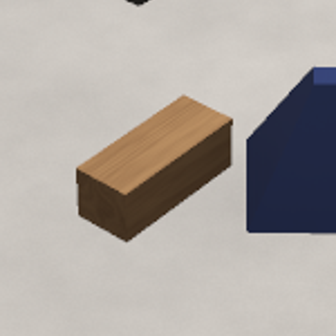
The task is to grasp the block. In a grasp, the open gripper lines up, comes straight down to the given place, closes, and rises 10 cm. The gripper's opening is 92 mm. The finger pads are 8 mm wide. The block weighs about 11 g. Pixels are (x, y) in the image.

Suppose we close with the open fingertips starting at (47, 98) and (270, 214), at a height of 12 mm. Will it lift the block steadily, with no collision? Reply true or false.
true
